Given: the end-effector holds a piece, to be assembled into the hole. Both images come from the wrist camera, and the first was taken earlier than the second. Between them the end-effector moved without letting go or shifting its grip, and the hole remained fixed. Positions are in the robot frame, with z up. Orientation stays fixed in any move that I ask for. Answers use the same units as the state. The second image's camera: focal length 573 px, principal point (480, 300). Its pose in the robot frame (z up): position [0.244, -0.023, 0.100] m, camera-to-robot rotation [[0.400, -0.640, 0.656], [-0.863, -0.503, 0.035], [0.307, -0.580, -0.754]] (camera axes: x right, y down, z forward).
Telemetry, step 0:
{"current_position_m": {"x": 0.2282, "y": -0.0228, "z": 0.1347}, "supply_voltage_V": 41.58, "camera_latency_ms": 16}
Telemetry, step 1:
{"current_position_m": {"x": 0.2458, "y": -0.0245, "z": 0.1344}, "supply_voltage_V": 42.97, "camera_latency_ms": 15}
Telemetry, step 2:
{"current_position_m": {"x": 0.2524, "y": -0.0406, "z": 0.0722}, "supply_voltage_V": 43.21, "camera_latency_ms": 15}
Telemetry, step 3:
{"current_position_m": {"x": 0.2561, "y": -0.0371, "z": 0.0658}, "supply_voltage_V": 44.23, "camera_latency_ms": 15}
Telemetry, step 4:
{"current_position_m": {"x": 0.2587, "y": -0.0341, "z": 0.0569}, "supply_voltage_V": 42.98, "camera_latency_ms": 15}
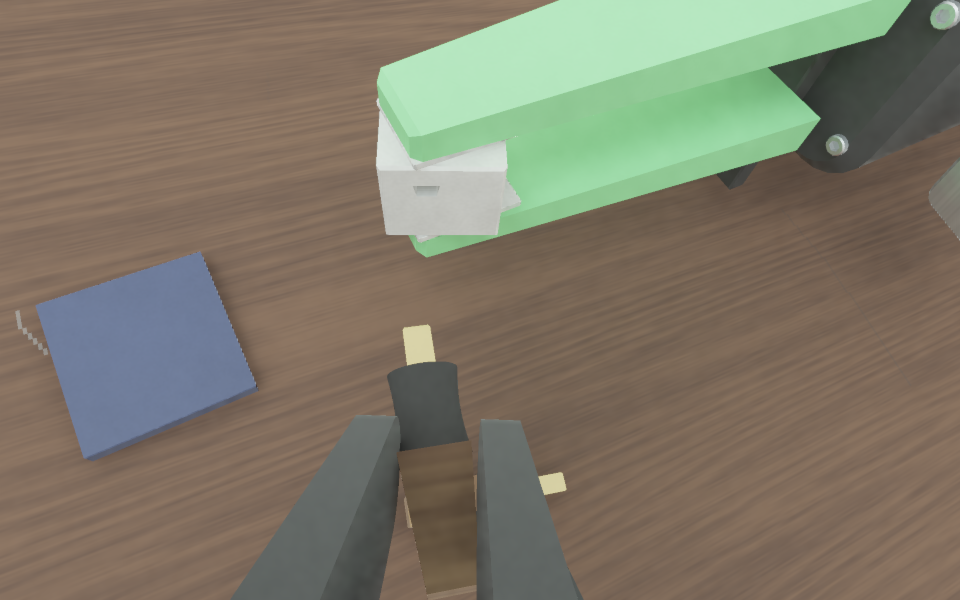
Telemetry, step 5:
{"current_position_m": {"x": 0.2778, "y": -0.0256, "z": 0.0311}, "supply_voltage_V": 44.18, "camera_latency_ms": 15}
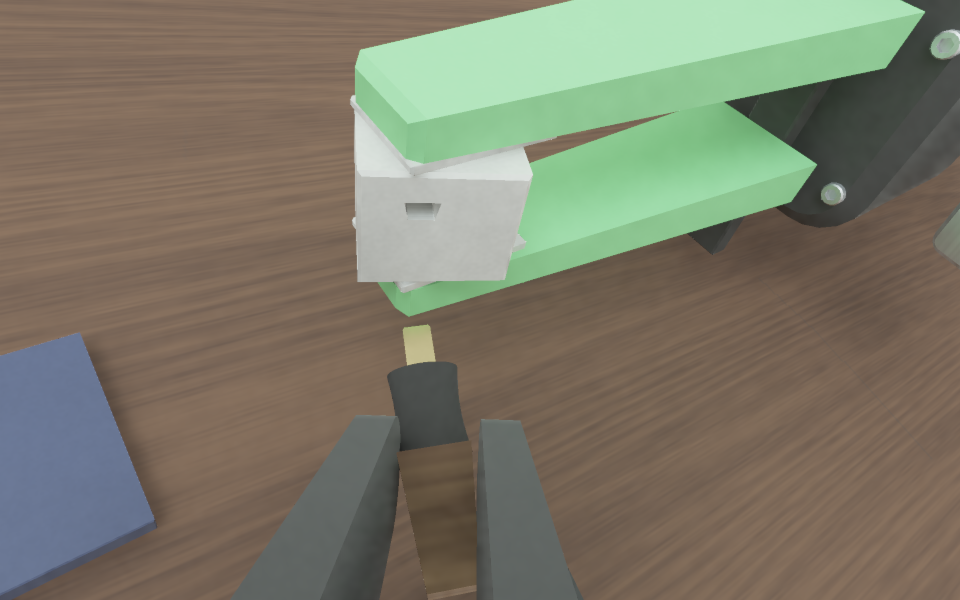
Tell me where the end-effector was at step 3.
{"x": 0.2561, "y": -0.0371, "z": 0.0658}

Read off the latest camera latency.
15 ms
